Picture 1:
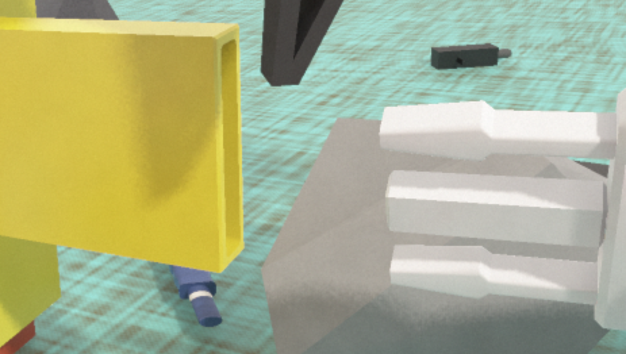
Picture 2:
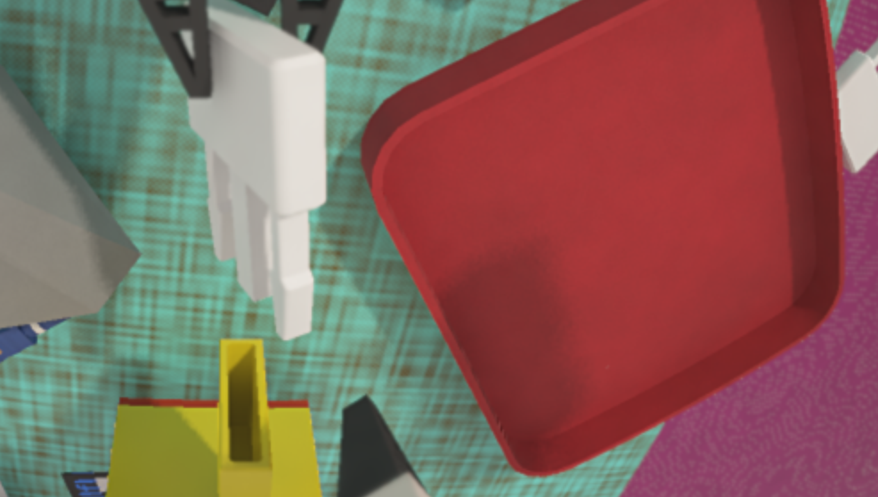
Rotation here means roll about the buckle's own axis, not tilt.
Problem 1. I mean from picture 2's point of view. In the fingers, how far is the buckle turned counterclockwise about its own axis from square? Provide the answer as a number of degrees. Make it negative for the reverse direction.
+24.2
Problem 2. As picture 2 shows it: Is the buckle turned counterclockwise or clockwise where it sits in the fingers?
Counterclockwise
